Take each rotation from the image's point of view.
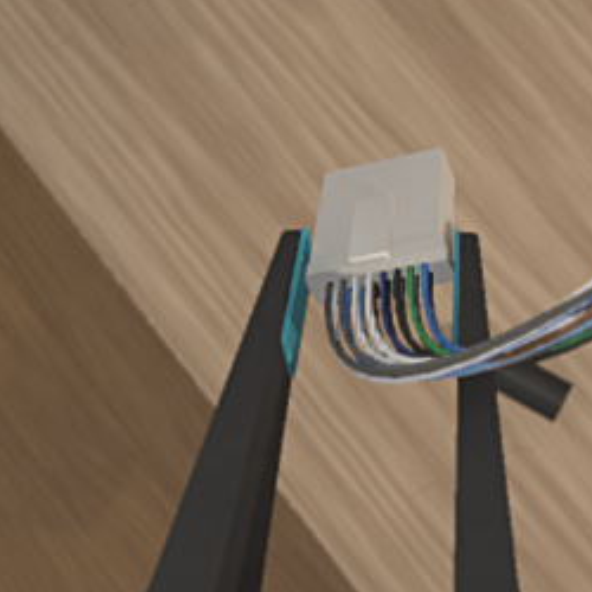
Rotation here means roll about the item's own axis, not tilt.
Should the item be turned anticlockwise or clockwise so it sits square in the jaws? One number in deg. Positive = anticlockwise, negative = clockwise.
-18

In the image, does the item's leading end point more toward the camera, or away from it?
away

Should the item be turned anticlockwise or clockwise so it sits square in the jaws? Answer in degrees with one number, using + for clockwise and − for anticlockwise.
+18
